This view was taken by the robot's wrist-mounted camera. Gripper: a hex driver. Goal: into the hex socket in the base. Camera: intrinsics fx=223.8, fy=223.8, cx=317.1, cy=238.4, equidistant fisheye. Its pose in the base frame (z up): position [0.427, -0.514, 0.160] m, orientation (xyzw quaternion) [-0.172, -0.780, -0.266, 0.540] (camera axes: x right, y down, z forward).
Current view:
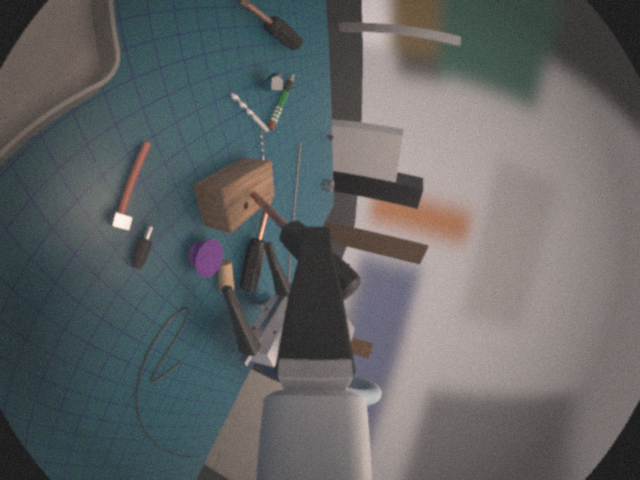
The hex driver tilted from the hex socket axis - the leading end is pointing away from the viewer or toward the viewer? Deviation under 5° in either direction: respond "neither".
away
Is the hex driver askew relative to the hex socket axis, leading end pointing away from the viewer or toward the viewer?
away
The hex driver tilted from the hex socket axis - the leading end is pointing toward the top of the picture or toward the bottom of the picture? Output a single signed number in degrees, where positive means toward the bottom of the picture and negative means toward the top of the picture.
-25
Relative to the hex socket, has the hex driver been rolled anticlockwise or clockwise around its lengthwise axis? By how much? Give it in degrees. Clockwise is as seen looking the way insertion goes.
Hard to tell from this view: somewhere between 44° clockwise and 6° anticlockwise. A closer look or another angle would help.
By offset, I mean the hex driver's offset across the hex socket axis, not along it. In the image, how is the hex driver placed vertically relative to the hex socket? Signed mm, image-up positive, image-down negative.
+12 mm
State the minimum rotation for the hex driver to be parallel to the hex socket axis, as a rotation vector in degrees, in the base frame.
[14, -25, 0]
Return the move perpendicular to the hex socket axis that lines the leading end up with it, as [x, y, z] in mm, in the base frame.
[8.3, 8.7, 0.0]
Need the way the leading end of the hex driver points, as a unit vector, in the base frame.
[-0.42, -0.23, -0.88]
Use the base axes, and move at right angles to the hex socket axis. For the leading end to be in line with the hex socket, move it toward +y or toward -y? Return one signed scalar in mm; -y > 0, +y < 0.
-9
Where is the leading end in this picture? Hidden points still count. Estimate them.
(253, 194)
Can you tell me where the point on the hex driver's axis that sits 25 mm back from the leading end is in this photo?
(267, 208)
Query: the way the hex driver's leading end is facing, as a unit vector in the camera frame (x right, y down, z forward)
[-0.67, -0.62, 0.41]
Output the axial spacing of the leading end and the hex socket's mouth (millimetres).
4 mm
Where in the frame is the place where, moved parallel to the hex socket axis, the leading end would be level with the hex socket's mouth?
(249, 193)
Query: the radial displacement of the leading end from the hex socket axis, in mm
12 mm
